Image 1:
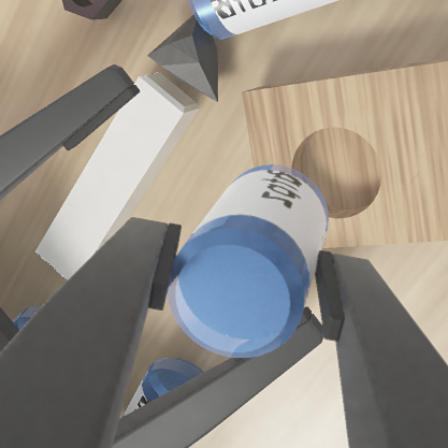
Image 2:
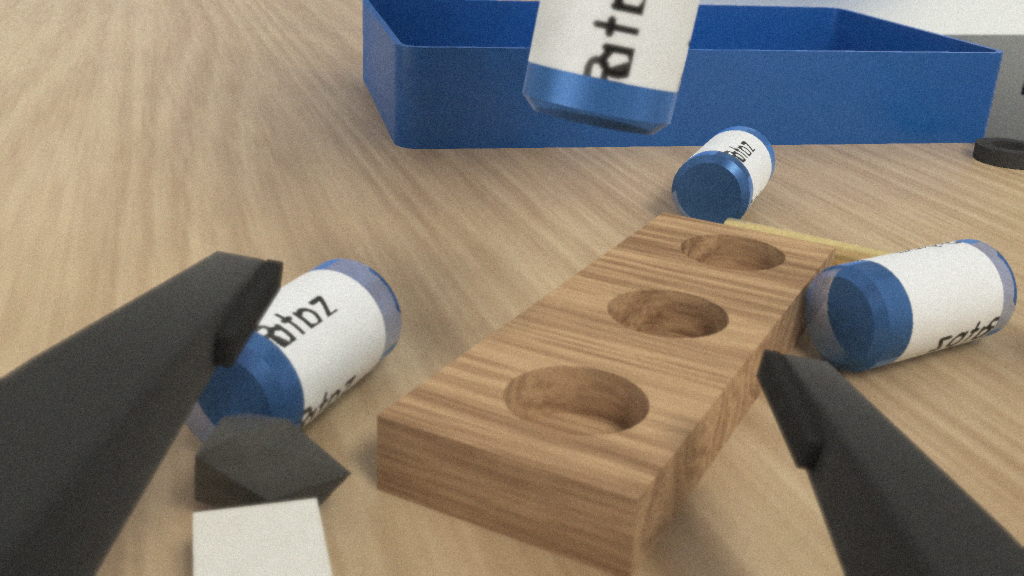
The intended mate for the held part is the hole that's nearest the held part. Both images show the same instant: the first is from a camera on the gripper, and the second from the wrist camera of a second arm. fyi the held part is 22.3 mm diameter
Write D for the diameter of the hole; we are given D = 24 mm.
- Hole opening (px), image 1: [335, 173]
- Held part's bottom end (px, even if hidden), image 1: [275, 214]
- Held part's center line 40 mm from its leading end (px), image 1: [237, 289]
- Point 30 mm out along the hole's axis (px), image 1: [298, 201]
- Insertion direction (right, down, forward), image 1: [0.38, -0.26, 0.89]
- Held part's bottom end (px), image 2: [593, 120]
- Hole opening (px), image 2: [576, 398]
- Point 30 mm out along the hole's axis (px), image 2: [590, 225]
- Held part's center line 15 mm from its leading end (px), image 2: [615, 18]
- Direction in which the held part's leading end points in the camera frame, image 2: [-0.20, 0.95, 0.25]
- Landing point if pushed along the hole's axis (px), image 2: [572, 396]
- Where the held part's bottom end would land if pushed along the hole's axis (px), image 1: [336, 169]
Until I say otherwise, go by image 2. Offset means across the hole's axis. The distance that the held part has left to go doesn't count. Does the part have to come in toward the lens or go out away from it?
in
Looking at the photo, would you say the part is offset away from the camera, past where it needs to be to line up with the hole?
Yes
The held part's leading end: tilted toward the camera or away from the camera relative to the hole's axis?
Toward
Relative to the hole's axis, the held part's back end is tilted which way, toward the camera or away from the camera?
Away
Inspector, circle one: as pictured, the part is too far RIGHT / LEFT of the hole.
Left
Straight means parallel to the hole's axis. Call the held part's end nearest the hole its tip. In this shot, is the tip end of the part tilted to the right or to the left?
It's tilted to the left.
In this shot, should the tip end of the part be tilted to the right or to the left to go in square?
It should be tilted to the right.
